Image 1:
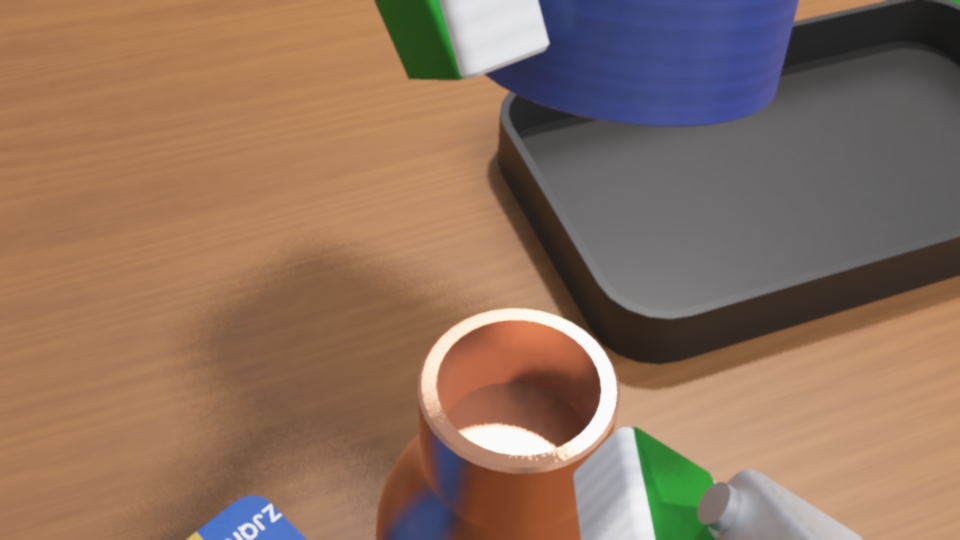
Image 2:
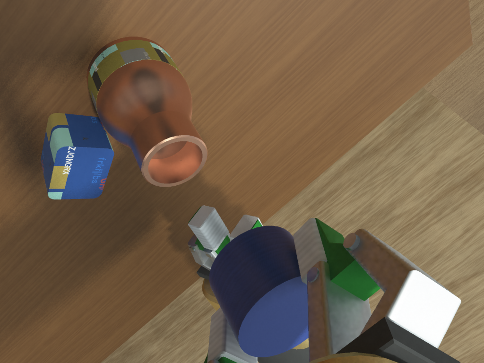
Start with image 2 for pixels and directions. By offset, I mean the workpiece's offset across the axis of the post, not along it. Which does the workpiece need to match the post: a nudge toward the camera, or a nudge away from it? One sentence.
It needs a nudge away from the camera.

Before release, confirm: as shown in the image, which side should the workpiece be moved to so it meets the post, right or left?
Left

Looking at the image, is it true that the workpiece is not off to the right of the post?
No

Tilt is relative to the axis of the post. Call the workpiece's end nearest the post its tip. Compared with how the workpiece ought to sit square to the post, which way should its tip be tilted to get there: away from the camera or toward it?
Toward it

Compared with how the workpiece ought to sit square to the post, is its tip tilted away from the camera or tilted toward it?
Away from the camera
